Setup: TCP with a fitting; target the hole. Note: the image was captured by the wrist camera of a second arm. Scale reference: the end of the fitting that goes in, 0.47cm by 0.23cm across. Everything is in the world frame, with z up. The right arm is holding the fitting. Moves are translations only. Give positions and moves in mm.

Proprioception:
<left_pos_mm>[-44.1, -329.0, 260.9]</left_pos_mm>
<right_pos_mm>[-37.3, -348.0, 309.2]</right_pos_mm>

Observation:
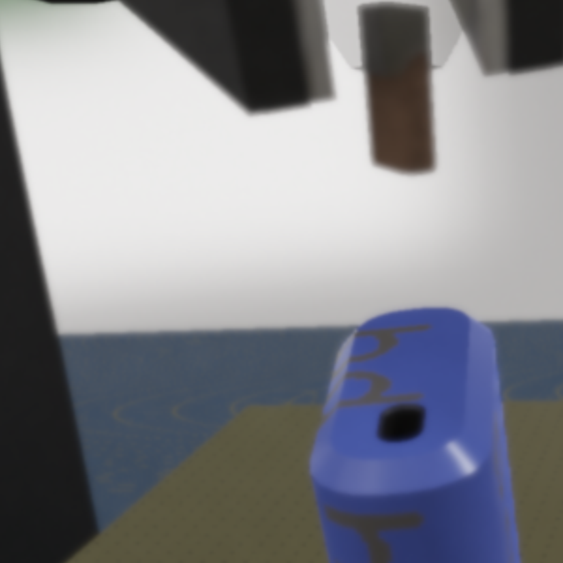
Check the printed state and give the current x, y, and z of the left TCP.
[-44.1, -329.0, 260.9]
